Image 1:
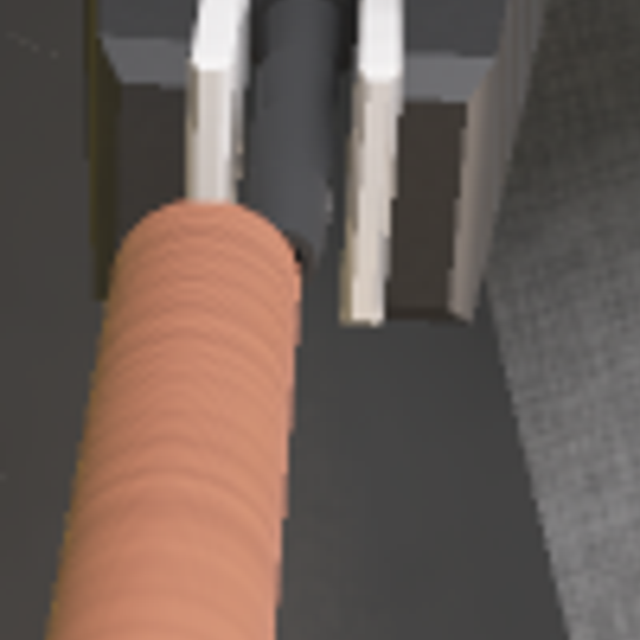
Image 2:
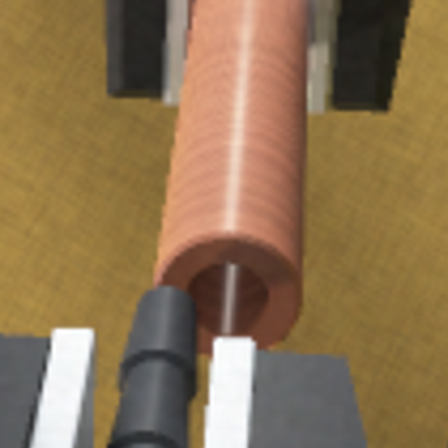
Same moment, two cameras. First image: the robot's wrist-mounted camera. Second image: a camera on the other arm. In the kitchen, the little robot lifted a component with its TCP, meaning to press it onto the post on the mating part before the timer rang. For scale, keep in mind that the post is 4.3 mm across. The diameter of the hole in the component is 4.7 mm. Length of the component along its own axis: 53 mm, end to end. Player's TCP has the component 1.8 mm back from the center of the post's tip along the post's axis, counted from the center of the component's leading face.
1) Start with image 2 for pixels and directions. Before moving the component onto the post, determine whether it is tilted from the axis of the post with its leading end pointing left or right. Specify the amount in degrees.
0°
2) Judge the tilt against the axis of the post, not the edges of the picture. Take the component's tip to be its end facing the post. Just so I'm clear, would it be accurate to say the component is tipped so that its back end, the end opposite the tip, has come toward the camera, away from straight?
No
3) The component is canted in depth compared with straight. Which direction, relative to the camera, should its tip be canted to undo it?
Away from the camera
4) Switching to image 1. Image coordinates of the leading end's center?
(206, 281)
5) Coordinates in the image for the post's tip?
(280, 263)
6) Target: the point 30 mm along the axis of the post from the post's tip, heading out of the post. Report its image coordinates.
(246, 627)
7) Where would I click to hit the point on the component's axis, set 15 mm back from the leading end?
(183, 459)
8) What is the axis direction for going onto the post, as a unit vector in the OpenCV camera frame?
[0.08, -0.53, 0.85]
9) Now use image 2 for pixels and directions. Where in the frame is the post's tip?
(166, 311)
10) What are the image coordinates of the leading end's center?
(227, 299)
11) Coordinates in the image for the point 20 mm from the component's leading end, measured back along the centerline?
(241, 135)
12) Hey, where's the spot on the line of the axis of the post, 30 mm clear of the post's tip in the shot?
(199, 61)
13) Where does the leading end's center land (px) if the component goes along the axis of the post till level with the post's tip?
(225, 318)
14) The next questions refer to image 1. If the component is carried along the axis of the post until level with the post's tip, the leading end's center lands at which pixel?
(208, 263)
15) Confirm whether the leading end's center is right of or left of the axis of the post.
left
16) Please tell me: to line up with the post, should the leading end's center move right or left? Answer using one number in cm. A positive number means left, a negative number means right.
-0.32
